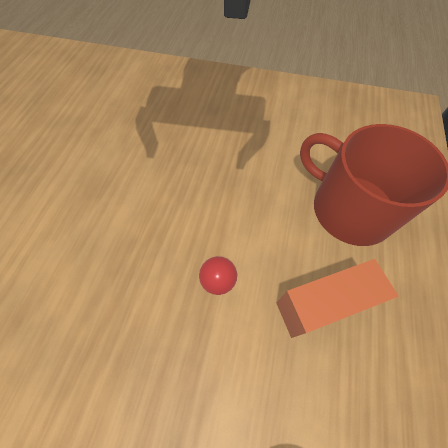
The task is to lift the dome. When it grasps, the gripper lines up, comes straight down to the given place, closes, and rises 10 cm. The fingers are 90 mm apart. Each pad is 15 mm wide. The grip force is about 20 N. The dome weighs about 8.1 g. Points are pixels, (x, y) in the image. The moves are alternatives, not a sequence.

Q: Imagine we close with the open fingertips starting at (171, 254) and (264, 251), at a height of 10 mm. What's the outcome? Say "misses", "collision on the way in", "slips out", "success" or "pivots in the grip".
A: slips out

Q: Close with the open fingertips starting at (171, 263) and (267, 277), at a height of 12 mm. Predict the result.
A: It slips out of the fingers as they lift.
